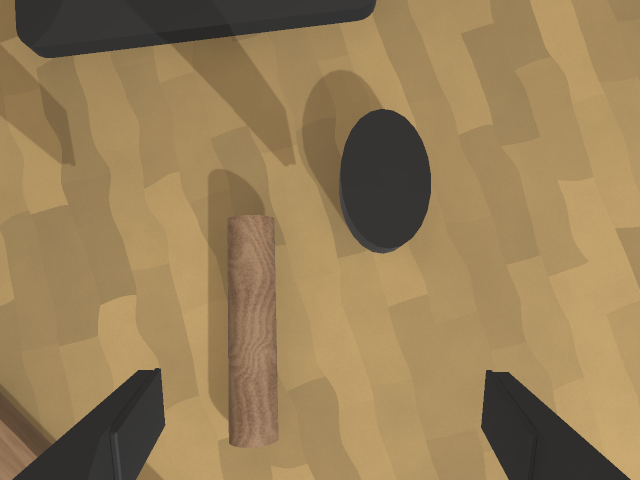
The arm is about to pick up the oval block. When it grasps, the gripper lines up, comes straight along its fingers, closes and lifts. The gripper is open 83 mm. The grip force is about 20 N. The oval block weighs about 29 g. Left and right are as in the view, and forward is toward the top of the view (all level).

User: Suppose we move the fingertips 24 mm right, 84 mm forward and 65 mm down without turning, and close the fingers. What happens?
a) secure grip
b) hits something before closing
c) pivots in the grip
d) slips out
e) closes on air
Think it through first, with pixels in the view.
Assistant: Open fingertips: (282, 157) and (481, 158)
Their height above the table: 11 mm
Way in: clear.
The fingers overlap it by 13 mm from their tips.
Width at the pads: 35 mm
Once gripped, the pads press on it head-on.
Weight: about 29 g
Center of mass: (382, 183)
The pads can hold that.
Answer: a

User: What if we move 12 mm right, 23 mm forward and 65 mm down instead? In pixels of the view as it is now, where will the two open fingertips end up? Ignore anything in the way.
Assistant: (249, 305) and (456, 306)

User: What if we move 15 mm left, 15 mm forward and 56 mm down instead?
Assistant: (175, 327) and (393, 328)

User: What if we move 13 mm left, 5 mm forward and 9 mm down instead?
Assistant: (129, 372) and (425, 374)

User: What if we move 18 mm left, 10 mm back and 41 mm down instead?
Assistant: (149, 403) and (391, 405)
